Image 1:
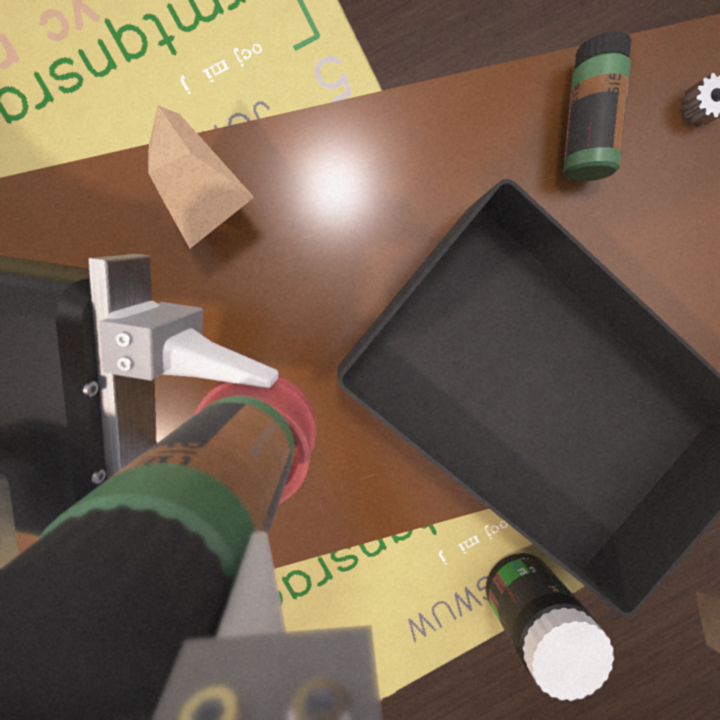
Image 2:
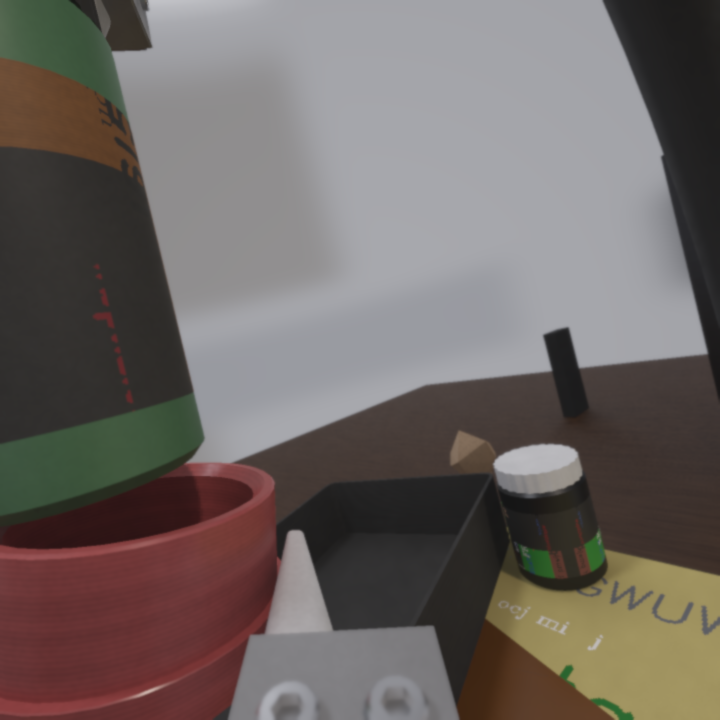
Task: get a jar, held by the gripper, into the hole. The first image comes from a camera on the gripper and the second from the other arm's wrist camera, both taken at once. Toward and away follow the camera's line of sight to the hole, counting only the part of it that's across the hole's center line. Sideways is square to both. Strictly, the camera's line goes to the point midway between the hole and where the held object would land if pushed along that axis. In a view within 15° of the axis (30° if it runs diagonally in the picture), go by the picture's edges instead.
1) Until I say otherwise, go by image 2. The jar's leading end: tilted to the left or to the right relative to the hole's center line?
Right
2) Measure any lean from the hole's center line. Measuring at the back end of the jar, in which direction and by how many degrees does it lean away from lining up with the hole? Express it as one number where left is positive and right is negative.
+11°
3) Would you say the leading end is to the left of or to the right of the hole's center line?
Left
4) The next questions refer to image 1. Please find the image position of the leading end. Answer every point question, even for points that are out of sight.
(242,446)
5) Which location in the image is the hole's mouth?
(245,459)
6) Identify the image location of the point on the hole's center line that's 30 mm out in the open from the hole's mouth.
(224,520)
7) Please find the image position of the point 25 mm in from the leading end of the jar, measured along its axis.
(218,479)
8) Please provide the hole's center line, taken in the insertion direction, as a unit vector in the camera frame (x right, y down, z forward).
[-0.07, -0.32, 0.95]
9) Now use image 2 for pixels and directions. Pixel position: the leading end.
(98,479)
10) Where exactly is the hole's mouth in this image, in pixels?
(143,494)
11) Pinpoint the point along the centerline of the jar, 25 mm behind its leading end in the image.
(58,328)
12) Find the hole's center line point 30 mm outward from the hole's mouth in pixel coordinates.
(136,312)
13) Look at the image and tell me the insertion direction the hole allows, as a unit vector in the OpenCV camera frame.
[0.03, 1.00, 0.00]
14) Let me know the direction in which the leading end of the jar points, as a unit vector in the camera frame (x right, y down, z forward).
[0.21, 0.98, 0.07]
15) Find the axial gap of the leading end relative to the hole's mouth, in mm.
3
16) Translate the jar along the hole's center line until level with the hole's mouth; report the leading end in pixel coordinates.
(98,497)
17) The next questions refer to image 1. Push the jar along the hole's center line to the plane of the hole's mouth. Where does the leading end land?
(244,441)
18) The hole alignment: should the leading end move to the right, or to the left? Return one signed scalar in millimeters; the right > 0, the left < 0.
3
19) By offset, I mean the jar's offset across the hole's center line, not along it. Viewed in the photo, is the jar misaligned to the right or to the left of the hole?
Left
